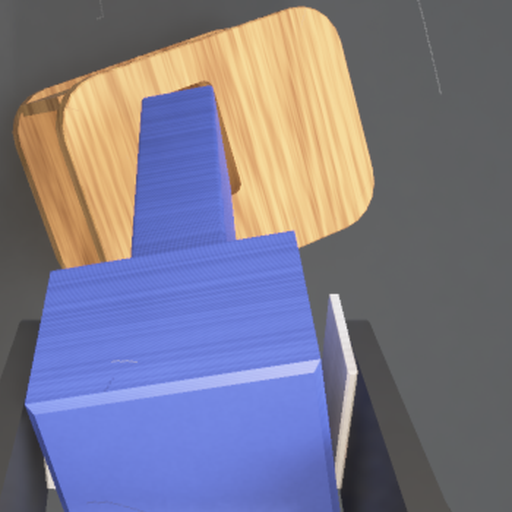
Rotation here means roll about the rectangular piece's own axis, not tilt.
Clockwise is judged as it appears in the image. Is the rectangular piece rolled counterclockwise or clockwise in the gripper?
counterclockwise
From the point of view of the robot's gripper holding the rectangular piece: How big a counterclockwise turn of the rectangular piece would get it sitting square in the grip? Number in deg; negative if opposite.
-11
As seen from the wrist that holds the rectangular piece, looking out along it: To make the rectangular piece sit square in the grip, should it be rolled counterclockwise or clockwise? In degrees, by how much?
11° clockwise
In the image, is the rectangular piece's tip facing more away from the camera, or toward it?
away
